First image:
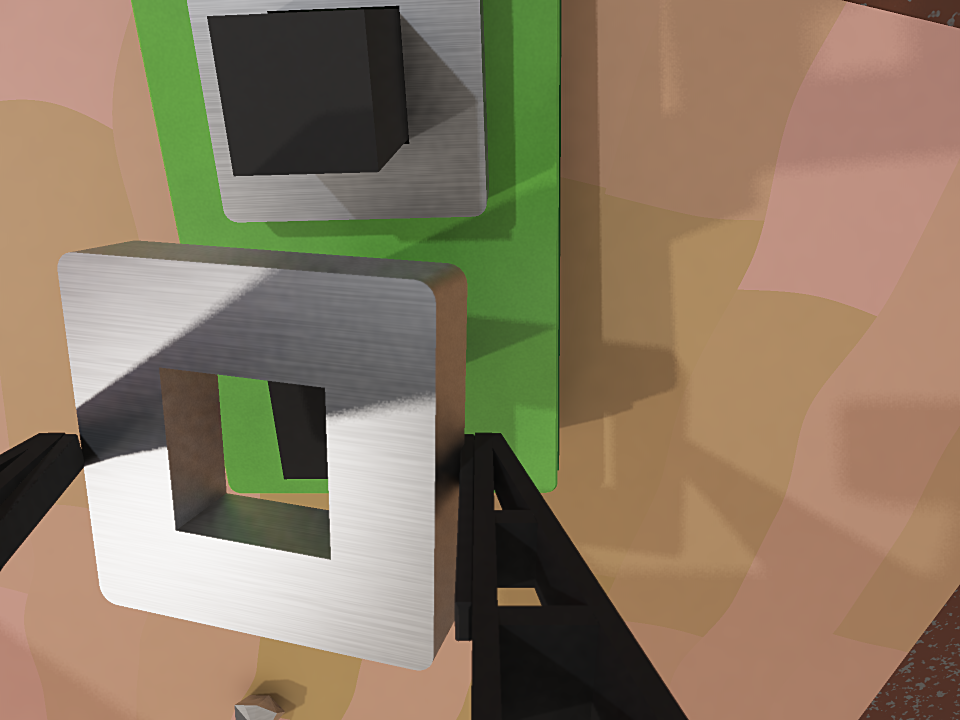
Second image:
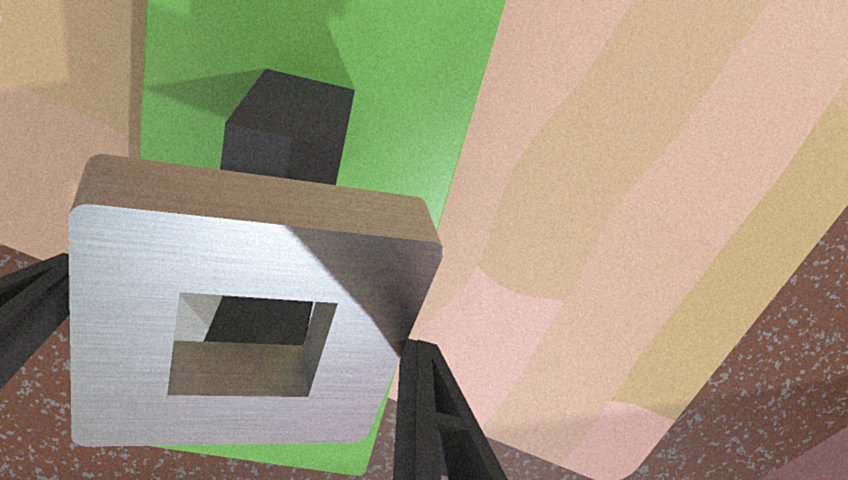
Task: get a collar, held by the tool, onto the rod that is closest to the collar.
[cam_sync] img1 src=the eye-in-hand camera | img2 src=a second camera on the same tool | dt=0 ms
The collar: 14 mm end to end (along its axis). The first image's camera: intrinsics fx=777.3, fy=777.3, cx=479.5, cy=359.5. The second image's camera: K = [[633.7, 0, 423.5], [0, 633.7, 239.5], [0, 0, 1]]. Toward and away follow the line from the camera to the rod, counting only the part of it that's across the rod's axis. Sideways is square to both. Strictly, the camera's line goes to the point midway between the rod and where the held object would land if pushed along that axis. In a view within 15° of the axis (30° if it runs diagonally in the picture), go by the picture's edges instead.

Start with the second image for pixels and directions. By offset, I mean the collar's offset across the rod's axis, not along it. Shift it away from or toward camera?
Toward
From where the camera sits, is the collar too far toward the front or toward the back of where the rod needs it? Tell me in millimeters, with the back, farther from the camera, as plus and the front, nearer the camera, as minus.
+12.5 mm
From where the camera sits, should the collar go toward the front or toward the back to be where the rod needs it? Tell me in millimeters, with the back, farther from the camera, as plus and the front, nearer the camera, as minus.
-12.5 mm
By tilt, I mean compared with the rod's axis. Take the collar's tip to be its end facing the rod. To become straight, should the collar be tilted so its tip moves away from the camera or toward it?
It should be tilted so its tip moves away from the camera.
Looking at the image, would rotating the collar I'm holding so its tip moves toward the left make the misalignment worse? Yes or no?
Yes
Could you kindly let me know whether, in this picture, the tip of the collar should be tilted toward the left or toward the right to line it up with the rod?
The tip should be tilted toward the right.
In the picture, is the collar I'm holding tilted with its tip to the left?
Yes
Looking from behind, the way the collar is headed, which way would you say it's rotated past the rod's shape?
Clockwise.
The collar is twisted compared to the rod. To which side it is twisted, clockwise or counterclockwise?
Clockwise
